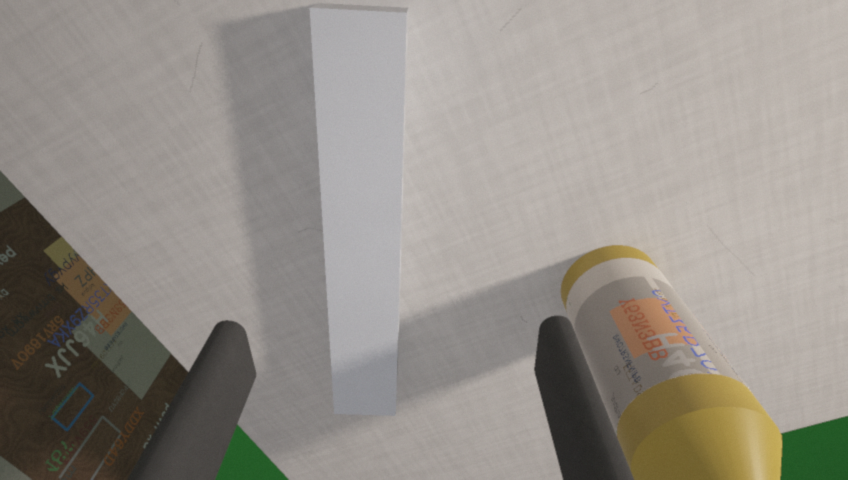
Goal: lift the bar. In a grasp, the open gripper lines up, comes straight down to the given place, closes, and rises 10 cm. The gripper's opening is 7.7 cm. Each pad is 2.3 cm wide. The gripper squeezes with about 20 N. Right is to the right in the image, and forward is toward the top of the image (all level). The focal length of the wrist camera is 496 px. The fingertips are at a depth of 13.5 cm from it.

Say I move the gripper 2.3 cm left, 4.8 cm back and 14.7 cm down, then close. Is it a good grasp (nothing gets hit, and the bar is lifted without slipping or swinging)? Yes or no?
Yes

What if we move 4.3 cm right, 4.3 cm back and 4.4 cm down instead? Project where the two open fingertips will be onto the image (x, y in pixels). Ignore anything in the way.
(414, 357) and (611, 354)

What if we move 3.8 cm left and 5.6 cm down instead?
(194, 246) and (402, 243)

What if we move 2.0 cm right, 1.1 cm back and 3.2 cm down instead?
(344, 311) and (571, 308)

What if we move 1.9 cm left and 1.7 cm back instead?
(197, 396) and (463, 392)

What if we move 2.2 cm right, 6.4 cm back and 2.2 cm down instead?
(358, 438) and (563, 436)

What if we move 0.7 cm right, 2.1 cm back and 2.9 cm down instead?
(310, 339) and (533, 336)

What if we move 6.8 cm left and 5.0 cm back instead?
(66, 467) and (305, 465)

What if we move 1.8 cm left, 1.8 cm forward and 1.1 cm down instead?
(187, 272) and (469, 267)
